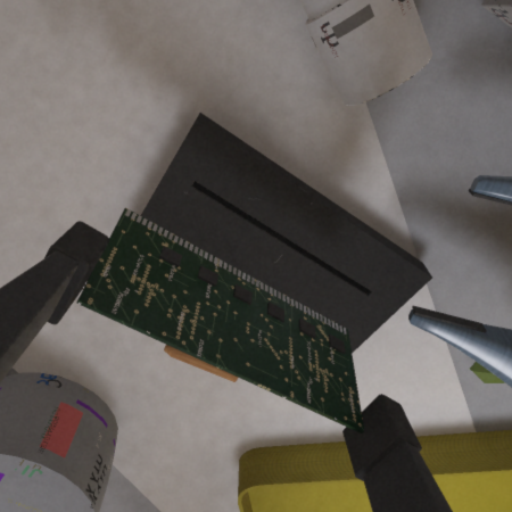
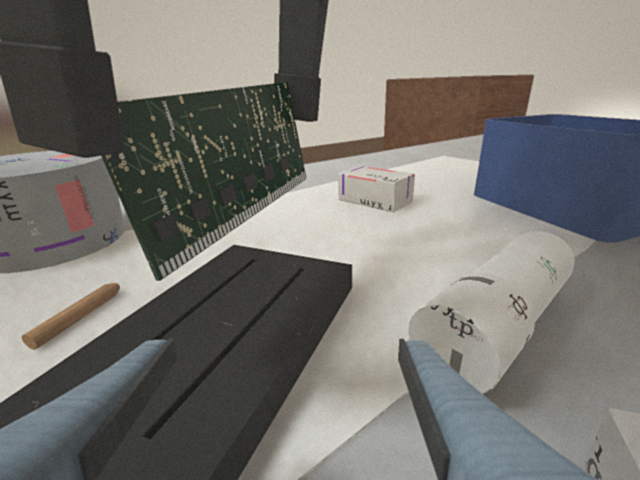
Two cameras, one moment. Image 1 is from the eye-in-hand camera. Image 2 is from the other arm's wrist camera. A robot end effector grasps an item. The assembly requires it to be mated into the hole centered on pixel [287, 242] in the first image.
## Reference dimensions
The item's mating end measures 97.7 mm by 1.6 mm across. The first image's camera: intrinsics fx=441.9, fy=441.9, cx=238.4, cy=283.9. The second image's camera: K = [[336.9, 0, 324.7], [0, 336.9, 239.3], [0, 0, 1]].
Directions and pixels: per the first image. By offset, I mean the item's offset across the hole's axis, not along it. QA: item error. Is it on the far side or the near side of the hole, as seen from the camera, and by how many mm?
Near side, 8 mm

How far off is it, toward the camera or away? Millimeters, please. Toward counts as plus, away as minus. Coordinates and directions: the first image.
+8 mm

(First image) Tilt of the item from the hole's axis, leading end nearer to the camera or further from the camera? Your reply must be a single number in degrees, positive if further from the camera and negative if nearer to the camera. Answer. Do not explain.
-7.8

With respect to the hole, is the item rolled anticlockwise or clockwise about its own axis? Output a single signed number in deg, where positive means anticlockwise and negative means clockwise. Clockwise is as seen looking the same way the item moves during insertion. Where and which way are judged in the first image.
0.0
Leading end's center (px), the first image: [245, 275]
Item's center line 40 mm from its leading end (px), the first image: [238, 359]
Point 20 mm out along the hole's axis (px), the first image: [290, 264]
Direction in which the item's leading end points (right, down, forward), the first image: [0.07, -0.65, 0.76]
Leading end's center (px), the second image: [253, 214]
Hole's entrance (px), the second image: [248, 326]
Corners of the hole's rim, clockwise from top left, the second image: [299, 268], [303, 269], [155, 432], [148, 429]
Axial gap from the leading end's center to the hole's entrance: 40 mm
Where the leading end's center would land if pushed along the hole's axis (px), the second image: [264, 298]
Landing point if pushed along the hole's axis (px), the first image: [247, 228]
